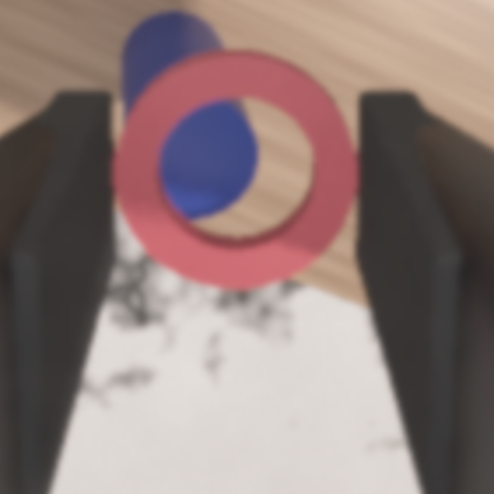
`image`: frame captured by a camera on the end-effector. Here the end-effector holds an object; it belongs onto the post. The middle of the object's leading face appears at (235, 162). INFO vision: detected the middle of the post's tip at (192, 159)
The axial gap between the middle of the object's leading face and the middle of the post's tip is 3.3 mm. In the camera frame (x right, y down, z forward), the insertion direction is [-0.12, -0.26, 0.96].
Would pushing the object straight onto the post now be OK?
Not yet. Tilt the object's tail end 6° to the right and 7° away from the viewer, pivoting on its leading end. Move the object 4.8 mm to the left. Then guide it straight on.
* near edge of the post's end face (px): (177, 97)
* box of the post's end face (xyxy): [124, 95, 259, 220]
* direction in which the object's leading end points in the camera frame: [0.00, -0.16, 0.99]
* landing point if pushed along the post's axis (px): (232, 150)
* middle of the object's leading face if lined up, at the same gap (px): (194, 171)
